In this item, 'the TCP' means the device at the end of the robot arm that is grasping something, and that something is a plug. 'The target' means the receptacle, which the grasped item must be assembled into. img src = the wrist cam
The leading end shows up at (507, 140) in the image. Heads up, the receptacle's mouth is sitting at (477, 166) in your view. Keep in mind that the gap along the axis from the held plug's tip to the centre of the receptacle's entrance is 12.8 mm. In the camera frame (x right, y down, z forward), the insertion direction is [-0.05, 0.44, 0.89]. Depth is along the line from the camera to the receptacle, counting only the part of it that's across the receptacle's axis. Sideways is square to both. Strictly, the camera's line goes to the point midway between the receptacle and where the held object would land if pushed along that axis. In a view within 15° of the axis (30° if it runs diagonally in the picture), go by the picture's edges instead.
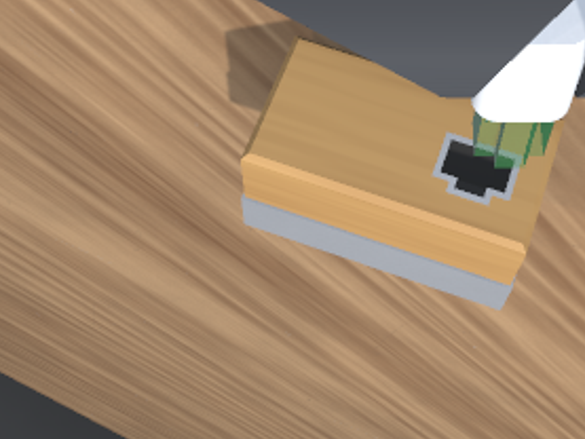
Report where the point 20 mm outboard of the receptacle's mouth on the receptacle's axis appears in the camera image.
(496, 112)
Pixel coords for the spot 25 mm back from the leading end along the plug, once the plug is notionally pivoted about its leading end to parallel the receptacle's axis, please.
(536, 62)
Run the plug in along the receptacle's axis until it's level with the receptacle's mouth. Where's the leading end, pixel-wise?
(494, 172)
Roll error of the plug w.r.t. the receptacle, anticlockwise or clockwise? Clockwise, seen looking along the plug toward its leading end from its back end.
Anticlockwise
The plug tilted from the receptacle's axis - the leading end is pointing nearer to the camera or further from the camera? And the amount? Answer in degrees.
Nearer, 1 deg
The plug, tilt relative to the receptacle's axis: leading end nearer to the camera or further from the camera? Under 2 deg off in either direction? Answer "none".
none
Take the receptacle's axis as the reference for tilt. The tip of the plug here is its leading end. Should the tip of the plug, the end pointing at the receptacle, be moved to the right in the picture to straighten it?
No
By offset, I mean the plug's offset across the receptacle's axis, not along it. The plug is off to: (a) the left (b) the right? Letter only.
b
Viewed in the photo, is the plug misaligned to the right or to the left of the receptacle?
Right
